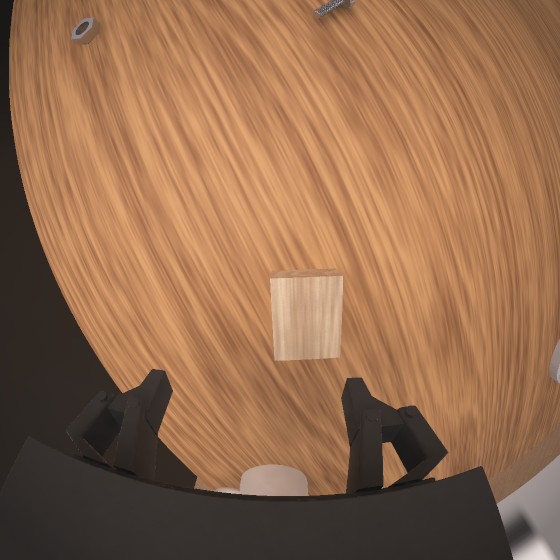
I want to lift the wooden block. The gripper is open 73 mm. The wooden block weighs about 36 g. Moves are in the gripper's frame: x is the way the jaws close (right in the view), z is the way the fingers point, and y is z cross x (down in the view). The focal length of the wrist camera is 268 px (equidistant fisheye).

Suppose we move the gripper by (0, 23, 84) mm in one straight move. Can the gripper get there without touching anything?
No

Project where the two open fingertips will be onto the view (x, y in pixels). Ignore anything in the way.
(215, 310) and (318, 313)

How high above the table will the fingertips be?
7 mm
